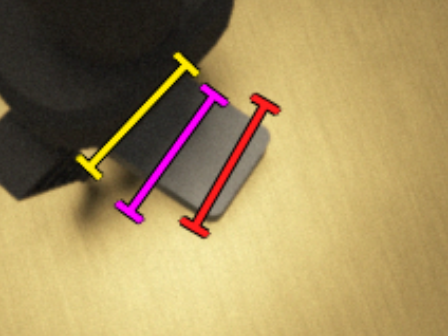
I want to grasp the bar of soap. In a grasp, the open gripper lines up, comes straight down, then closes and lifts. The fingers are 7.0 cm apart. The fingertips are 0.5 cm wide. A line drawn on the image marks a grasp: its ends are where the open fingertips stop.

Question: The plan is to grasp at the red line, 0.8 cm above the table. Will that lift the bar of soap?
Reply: Yes.
